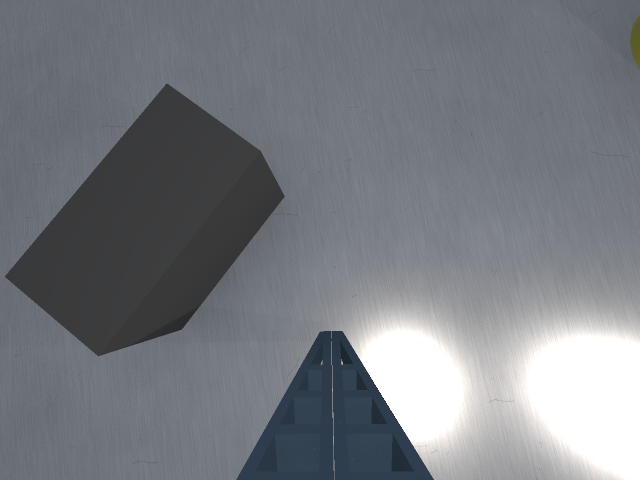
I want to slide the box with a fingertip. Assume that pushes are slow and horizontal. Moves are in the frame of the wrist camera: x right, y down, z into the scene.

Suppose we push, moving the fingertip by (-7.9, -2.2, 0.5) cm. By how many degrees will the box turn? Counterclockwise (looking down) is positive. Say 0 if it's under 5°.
-28

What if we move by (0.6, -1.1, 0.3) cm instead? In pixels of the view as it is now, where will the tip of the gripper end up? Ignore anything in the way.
(344, 311)

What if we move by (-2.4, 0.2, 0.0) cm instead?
(277, 342)
